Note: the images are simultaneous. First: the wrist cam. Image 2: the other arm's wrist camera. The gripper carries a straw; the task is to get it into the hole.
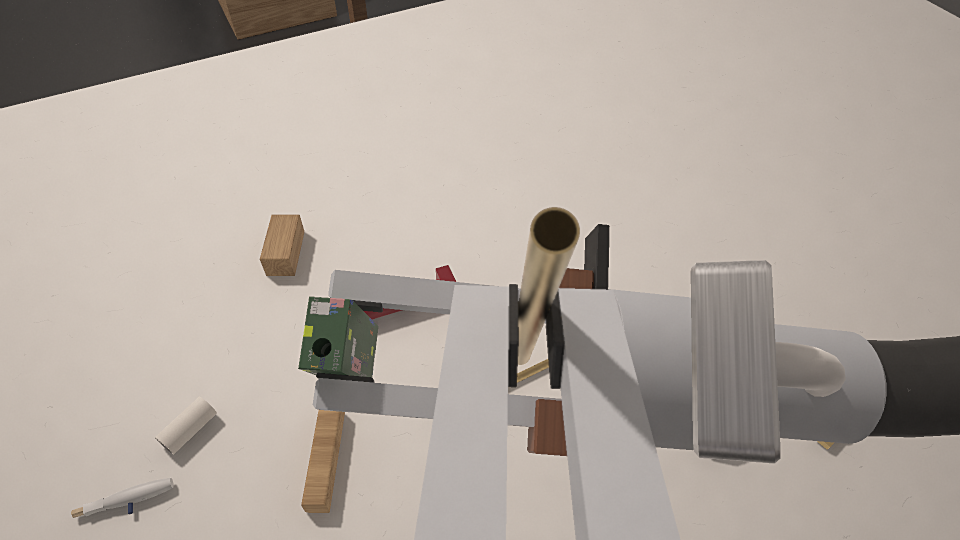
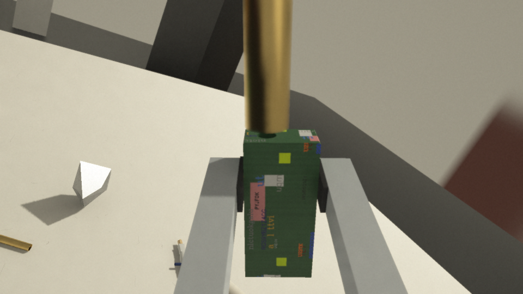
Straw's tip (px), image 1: (520, 354)
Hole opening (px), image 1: (321, 347)
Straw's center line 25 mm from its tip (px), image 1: (523, 344)
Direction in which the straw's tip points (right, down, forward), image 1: [0.03, 0.26, 0.97]
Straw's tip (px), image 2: (266, 126)
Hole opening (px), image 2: (266, 135)
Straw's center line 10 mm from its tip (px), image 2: (267, 63)
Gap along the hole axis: 29.7 mm
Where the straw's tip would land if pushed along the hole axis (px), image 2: (265, 271)
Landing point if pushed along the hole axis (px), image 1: (517, 364)
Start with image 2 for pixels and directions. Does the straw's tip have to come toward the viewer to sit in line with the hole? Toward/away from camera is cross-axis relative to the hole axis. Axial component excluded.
No
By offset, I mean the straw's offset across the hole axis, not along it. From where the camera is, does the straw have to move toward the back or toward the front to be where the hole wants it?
back
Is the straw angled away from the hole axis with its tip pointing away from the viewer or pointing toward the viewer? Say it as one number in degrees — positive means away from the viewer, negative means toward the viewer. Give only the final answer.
0
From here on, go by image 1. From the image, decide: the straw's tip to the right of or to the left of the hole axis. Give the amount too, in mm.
79.4 mm right
